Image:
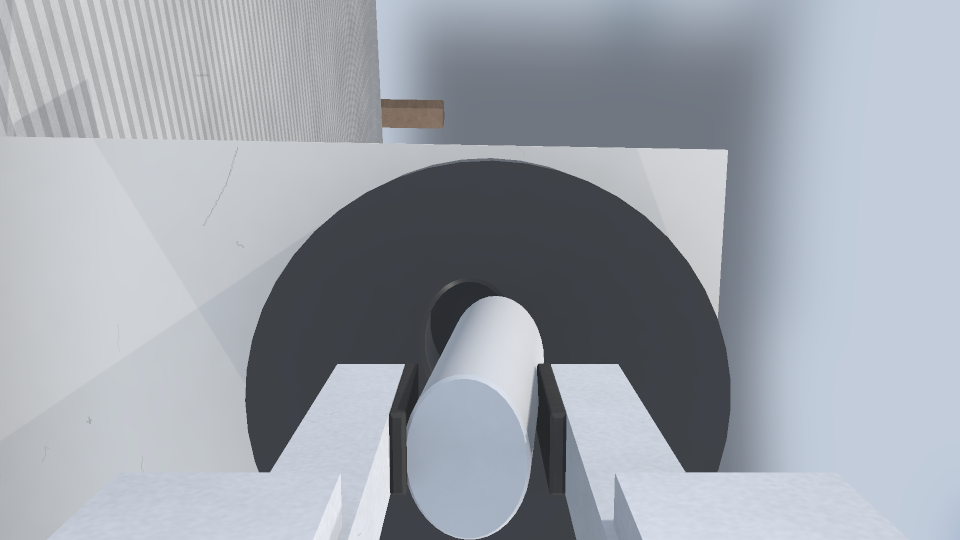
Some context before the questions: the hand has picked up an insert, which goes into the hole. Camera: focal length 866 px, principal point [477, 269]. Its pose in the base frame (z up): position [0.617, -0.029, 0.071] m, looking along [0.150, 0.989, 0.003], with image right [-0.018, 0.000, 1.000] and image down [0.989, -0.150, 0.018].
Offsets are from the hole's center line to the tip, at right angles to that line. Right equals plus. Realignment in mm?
-5 mm
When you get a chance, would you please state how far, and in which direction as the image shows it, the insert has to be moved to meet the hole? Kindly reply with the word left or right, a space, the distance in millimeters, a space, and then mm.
left 5 mm
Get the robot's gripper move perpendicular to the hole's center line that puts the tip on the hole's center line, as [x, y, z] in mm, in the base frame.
[-0.2, 0.0, -5.3]
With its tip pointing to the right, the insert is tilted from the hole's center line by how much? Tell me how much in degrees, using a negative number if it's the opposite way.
7
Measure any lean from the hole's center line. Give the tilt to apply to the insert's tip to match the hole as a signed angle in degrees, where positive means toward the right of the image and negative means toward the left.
-7°
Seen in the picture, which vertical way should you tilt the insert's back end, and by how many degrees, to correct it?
Up, 3°
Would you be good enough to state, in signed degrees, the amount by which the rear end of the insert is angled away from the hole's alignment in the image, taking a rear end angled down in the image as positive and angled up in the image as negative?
+3°
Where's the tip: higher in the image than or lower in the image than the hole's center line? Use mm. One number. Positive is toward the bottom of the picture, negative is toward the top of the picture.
0
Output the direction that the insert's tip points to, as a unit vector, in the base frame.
[-0.06, 0.99, 0.11]
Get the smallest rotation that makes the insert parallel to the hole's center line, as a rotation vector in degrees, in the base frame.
[-6, 0, -3]
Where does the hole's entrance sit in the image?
[469, 343]
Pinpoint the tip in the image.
[496, 358]
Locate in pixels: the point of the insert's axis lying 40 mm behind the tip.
[471, 442]
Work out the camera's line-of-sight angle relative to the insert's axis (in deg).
18 degrees
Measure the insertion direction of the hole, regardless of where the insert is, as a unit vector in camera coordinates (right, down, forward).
[0.00, -0.15, 0.99]
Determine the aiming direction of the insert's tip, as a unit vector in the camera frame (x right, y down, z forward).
[0.11, -0.20, 0.97]
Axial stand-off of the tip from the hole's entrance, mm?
Hard to tell when looking along the axis: probably 4 to 22 mm. A look from the side would help.
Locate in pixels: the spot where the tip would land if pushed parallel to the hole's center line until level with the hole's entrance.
[495, 344]
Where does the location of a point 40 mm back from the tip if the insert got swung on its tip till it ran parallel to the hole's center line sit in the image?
[502, 427]
